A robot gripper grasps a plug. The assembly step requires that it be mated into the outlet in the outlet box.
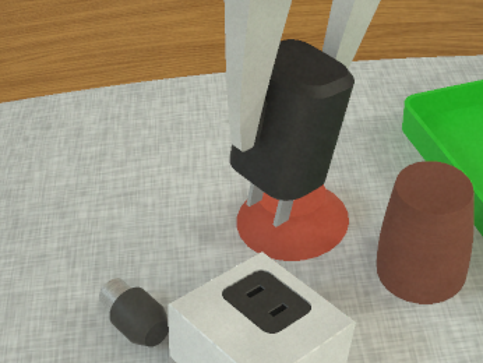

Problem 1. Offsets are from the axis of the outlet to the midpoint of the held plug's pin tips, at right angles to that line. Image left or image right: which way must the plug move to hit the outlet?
Image right
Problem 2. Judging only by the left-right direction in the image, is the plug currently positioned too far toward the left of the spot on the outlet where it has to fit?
Yes
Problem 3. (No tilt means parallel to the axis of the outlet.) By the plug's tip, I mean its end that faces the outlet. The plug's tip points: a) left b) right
a
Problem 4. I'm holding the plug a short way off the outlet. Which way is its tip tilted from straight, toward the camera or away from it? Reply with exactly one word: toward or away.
away
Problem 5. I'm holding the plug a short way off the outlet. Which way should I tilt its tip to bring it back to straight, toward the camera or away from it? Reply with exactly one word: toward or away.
toward
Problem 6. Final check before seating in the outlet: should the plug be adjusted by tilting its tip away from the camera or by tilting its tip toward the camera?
It should be adjusted by tilting its tip 3° toward the camera.
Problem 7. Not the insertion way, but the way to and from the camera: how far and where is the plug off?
2.3 mm too far from the camera
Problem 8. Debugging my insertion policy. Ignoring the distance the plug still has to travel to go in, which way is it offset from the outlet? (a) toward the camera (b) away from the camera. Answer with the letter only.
b
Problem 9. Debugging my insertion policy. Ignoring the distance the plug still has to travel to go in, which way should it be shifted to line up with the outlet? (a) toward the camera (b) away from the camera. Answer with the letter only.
a
